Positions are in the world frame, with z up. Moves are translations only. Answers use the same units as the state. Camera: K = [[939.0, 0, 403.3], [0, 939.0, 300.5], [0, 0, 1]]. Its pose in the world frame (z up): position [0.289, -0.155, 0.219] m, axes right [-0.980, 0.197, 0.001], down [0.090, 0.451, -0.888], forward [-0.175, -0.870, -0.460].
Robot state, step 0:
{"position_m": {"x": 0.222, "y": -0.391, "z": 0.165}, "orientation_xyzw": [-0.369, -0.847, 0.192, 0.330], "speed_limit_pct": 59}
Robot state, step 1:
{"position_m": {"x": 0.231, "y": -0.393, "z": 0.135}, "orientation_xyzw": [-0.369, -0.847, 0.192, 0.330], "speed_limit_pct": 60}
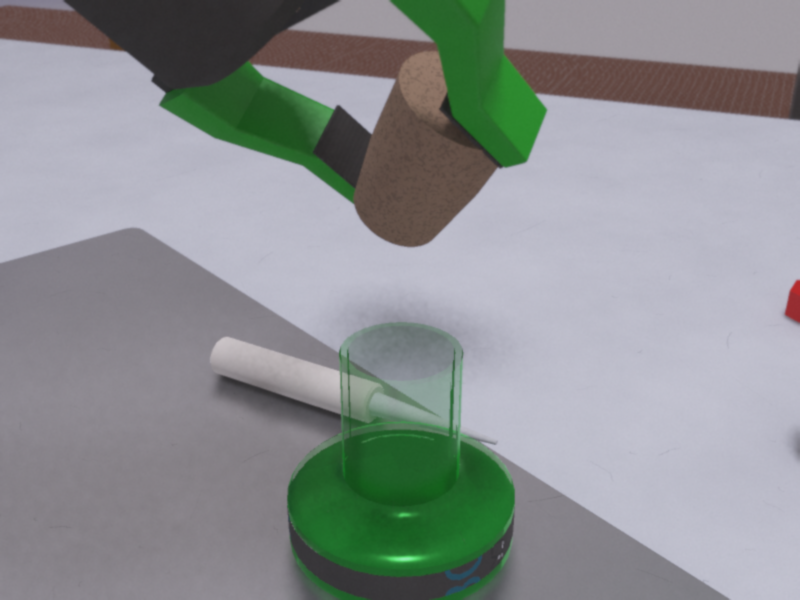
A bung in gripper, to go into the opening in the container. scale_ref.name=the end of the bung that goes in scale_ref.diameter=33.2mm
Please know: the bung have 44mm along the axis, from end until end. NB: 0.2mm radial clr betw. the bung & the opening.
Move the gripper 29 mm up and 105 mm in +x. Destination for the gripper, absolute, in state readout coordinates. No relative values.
{"x": 0.336, "y": -0.393, "z": 0.164}
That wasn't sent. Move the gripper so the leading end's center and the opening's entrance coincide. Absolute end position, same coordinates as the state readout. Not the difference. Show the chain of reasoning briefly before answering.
Now at {"x": 0.231, "y": -0.393, "z": 0.135}
Move by {"x": -0.001, "y": 0.000, "z": -0.047}
x: 0.231 - 0.001 = 0.230
y: -0.393 + 0.000 = -0.393
z: 0.135 - 0.047 = 0.088
=> {"x": 0.230, "y": -0.393, "z": 0.088}
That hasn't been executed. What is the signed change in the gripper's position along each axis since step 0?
{"x": 0.009, "y": -0.002, "z": -0.030}
